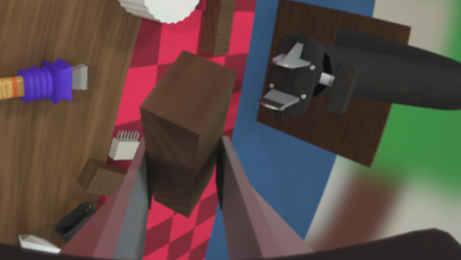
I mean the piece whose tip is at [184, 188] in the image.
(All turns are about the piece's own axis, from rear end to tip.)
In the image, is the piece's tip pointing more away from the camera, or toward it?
Away
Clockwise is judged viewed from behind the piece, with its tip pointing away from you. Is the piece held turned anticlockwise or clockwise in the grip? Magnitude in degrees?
29 degrees clockwise
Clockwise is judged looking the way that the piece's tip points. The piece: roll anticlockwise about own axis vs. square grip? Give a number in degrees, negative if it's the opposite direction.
-29
